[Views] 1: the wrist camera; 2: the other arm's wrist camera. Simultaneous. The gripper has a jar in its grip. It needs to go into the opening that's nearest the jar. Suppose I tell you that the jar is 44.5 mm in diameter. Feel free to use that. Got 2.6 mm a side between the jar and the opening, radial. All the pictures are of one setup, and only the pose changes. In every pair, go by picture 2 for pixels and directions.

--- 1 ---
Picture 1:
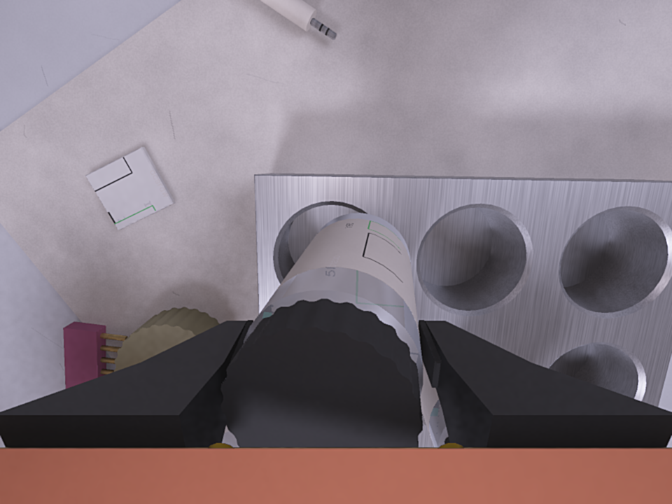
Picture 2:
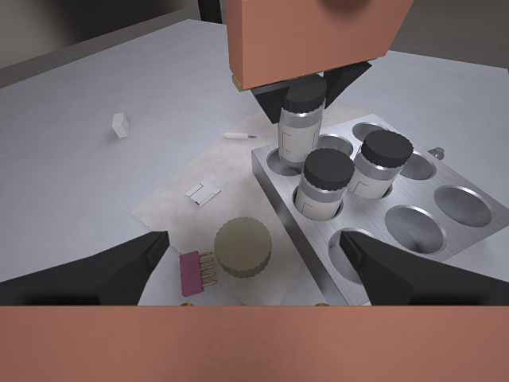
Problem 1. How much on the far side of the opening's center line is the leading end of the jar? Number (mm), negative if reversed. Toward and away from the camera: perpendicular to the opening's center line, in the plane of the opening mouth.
8

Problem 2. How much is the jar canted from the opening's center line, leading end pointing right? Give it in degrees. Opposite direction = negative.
3.6

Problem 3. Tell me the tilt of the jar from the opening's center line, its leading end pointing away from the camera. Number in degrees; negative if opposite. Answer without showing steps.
10.0

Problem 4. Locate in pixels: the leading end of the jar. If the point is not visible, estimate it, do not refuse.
(296, 153)

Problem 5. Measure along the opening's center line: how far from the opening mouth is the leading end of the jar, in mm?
6 mm

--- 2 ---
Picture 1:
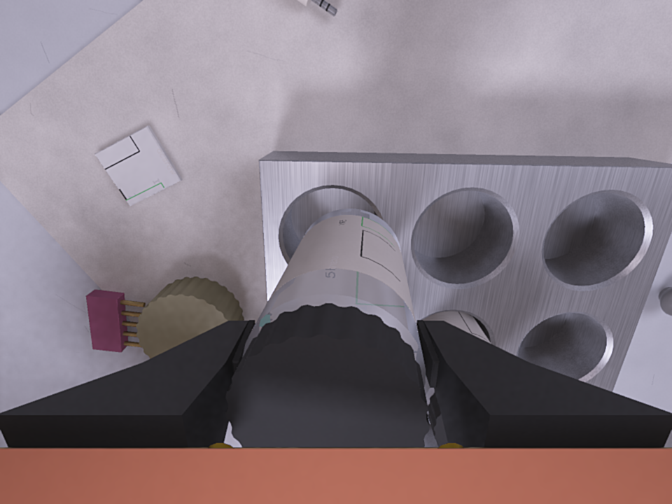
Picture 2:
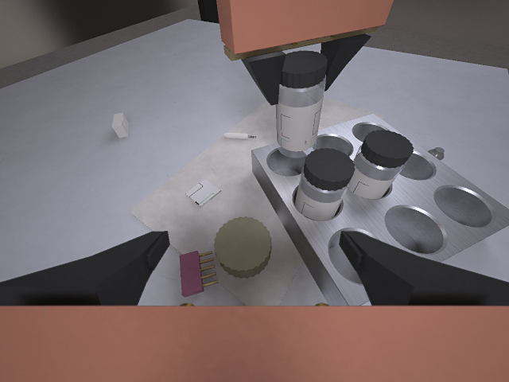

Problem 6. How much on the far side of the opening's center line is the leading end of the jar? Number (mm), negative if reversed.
4

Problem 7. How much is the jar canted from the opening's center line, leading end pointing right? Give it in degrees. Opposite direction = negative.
4.3

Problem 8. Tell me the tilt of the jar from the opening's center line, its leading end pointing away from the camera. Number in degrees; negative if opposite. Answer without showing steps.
3.1

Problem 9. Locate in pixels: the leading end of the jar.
(296, 145)

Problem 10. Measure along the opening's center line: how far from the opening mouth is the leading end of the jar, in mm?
21 mm

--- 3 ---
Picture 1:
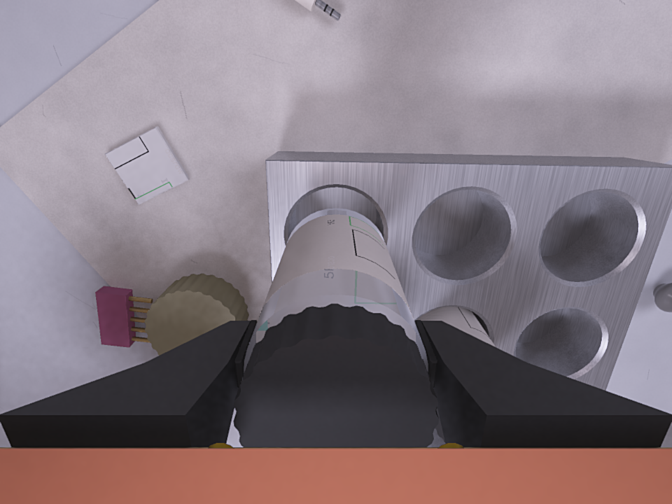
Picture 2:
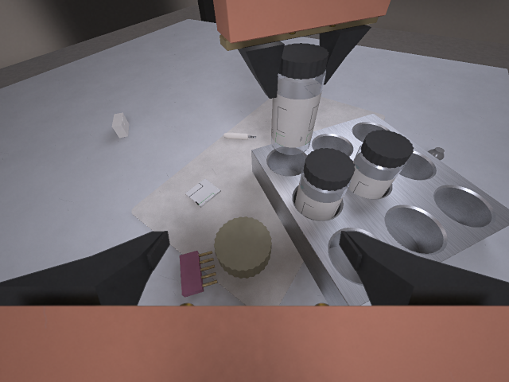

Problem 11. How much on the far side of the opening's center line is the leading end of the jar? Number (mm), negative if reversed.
0

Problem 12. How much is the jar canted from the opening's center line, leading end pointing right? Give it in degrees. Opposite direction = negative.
0.0

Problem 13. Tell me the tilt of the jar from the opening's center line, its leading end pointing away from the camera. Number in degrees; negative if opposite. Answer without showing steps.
0.0

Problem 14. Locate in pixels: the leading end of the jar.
(290, 143)

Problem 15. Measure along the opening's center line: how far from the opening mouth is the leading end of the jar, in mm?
27 mm
